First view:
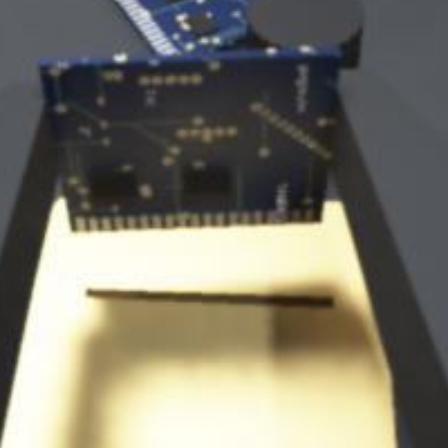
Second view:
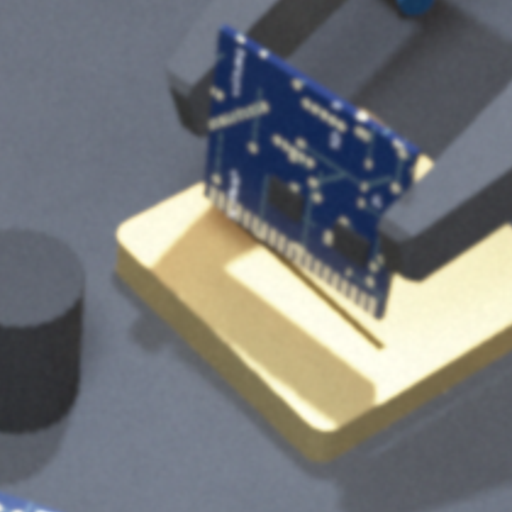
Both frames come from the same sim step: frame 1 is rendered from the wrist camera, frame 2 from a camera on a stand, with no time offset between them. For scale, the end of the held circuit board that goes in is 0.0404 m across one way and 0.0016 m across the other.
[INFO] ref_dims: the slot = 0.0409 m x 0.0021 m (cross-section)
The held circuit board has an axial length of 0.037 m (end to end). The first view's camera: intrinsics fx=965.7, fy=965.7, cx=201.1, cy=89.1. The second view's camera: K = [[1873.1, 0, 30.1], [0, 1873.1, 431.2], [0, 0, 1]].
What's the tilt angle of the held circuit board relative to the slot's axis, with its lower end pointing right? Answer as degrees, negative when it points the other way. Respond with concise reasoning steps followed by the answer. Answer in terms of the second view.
Lower end at (291, 256)
30 mm back along its center line: (311, 120)
If it were straight, that would be at (314, 122)
The difference has a component of 3.2 px left
At about 6.45 px/mm, that's 3.2 / 6.45 = 0.5 mm
Its top leans asin(0.5 / 30) = 1° that way, so its lower end points right
Answer: 1

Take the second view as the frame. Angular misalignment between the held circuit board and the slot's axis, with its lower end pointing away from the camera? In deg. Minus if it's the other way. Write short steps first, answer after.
If it were straight, the held circuit board would be seen about 45° from end-on
It's seen about 45° from end-on
Its top leans 45 - 45 = 0°
Answer: 0

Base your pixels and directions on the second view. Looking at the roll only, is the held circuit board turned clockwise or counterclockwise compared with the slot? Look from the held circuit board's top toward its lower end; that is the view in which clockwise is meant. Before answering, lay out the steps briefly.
Across its lower end, its midline runs from (206, 195) to (381, 320)
Matched to the slot, that would run from (215, 190) to (372, 326)
So it's rolled about 6° counterclockwise
Answer: Counterclockwise

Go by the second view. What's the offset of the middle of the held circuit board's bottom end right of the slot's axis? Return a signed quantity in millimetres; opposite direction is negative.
-2.7

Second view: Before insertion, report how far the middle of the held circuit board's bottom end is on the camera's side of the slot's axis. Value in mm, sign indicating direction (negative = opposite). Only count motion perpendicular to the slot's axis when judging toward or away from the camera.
6.0

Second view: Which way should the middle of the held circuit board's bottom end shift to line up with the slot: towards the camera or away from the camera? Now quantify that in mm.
Away, 6.0 mm
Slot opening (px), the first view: (207, 297)
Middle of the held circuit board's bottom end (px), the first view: (196, 226)
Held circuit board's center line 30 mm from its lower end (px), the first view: (191, 92)
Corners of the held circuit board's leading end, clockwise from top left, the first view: (71, 227), (320, 217), (321, 225), (71, 235)
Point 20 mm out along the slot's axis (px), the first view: (203, 221)
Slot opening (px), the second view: (303, 277)
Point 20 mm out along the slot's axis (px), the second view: (318, 195)
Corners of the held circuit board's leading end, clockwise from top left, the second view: (202, 197), (209, 193), (384, 318), (378, 323)
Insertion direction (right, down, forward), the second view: [-0.01, 0.63, 0.78]
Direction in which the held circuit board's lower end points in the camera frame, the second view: [0.00, 0.64, 0.77]
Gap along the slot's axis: 10.7 mm
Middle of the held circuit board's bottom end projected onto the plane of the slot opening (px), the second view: (283, 299)
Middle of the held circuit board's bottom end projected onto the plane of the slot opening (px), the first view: (199, 265)

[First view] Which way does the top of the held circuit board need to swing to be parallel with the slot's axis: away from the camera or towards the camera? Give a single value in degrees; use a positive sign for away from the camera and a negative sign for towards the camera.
0

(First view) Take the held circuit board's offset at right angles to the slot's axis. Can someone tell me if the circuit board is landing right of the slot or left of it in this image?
It's landing left of it.

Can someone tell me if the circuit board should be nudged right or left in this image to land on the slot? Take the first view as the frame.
It should be nudged right.
